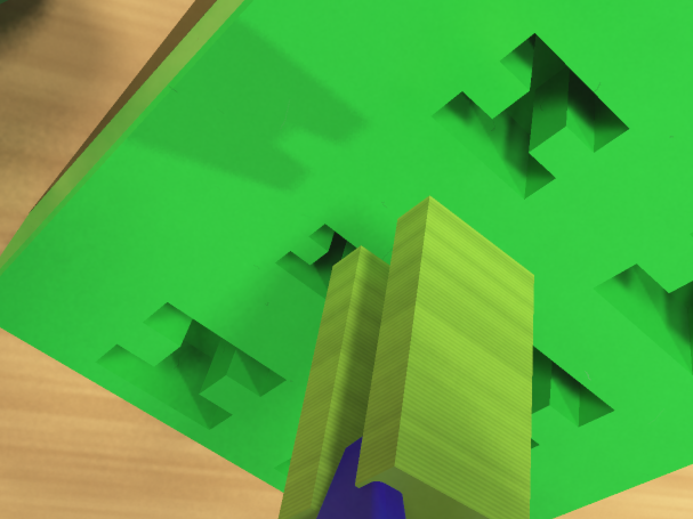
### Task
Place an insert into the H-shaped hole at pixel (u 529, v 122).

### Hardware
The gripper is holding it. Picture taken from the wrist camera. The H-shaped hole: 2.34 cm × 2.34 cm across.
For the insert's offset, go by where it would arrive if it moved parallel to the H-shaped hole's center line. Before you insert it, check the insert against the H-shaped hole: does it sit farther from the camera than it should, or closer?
Farther

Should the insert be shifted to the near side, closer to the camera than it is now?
Yes

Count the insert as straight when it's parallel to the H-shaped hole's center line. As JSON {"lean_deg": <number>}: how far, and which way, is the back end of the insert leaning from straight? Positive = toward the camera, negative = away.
{"lean_deg": -2.8}

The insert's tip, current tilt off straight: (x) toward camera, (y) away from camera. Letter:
x

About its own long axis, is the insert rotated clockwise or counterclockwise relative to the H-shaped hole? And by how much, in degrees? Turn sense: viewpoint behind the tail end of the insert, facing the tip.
0.0°

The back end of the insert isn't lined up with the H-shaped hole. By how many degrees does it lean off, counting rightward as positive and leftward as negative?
+3.1°

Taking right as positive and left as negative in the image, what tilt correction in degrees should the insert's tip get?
3.1°

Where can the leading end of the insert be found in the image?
[432, 270]

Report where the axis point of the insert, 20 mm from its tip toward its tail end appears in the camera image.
[421, 369]

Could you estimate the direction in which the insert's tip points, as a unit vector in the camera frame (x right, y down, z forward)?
[0.08, -0.75, 0.66]

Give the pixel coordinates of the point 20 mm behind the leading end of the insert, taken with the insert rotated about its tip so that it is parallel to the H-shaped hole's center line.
[414, 364]

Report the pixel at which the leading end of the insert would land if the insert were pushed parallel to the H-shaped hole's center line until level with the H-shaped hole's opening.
[450, 181]

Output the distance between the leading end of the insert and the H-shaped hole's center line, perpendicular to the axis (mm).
19
